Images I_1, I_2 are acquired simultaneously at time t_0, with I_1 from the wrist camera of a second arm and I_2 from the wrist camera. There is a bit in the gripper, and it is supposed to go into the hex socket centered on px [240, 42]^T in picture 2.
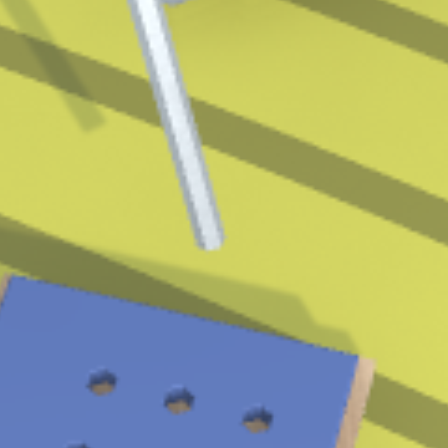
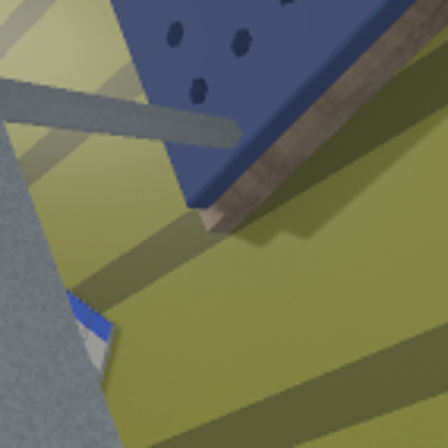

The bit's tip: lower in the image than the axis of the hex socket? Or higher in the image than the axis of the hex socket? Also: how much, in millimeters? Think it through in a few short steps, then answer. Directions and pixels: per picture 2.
Tip at (228, 134), hex socket at (240, 42)
Gap along the axis ≈ 10.0 mm
Pushed straight in, it lands at (290, 144)
Its miss has a component of 90.1 px toward the bottom of the picture
Scale that way ≈ 7.91 px/mm
Offset = 90.1 / 7.91 = 11.4 mm
=> 11.4 mm lower
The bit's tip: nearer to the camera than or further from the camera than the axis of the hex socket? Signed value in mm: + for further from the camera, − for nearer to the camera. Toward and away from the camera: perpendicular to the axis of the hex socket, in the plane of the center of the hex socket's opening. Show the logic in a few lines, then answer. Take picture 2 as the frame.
Picture 2: tip at (228, 134), hex socket at (240, 42)
Picture 1: tip at (211, 243), hex socket at (178, 399)
Let g be the gap along the axis, d the offset away from picture 2's camera, and s the offset downward in picture 2
s ≈ 11.4 mm
In picture 2 it looks -1.0 mm out along the axis: 0.77 g + 0.64 d - 0.03 s = -1.0
In picture 1 it looks 19.4 mm out along the axis: 0.46 g - 0.8 d + 0.39 s = 19.4
Solving: g = 9.9 mm, d = -13.0 mm
=> -13.0
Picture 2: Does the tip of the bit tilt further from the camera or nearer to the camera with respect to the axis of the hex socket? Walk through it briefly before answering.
If it were straight, the bit would be seen about 50° from end-on
It's seen about 24° from end-on
Its tail end leans 50 - 24 = 26° nearer to the camera, so its tip points further from the camera
=> further
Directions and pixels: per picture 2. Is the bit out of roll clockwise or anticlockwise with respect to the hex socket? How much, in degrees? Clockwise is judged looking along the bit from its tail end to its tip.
Can't tell exactly from this view: probably between 17° clockwise and 15° anticlockwise. A closer look or another angle would help.
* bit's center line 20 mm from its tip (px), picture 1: (174, 109)
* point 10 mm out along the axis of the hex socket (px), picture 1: (177, 361)
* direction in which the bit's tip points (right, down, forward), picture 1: [0.21, 0.63, 0.74]
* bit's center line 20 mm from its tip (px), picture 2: (148, 122)
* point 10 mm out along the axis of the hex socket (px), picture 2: (181, 29)
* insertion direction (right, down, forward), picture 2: [0.84, 0.13, 0.53]
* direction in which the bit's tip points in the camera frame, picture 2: [0.53, 0.07, 0.84]
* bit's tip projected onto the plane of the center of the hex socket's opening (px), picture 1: (211, 284)
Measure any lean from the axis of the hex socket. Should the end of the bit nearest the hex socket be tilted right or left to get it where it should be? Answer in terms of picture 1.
left
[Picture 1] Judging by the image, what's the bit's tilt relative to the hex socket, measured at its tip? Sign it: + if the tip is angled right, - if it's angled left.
13°
